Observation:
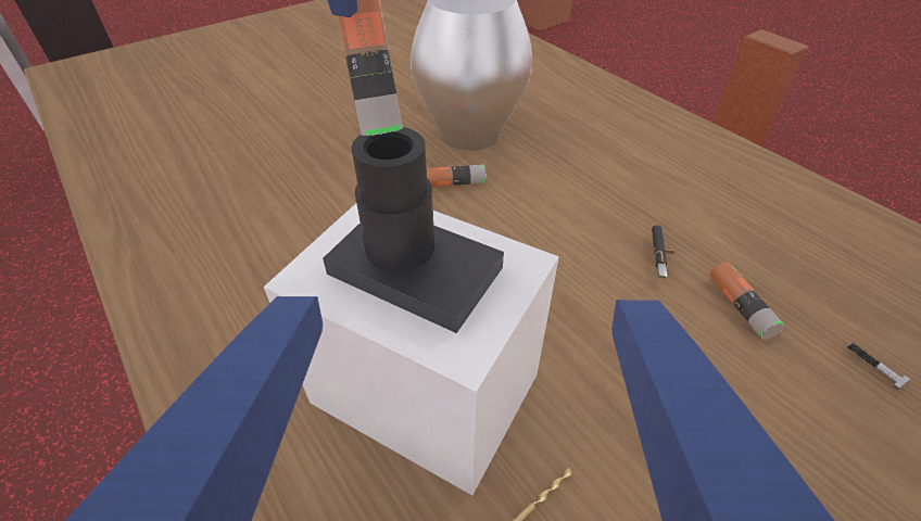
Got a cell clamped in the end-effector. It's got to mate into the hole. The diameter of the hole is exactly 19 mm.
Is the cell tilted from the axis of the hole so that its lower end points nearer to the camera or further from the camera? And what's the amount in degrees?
27 degrees nearer
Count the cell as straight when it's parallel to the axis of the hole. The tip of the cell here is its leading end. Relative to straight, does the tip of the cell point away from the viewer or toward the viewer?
toward
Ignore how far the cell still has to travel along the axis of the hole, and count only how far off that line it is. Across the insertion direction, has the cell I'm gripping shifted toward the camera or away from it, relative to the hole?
It has shifted away from the camera.
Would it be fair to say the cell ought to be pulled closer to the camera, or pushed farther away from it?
pulled
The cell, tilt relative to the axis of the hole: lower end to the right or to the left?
right
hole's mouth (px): (388, 145)
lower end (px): (382, 132)
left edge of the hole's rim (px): (366, 147)
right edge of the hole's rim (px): (409, 143)
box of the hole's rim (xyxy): [366, 133, 410, 157]
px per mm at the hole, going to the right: 2.3
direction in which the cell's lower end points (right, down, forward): [0.15, 0.94, 0.32]
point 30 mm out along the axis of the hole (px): (381, 80)
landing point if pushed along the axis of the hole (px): (383, 140)
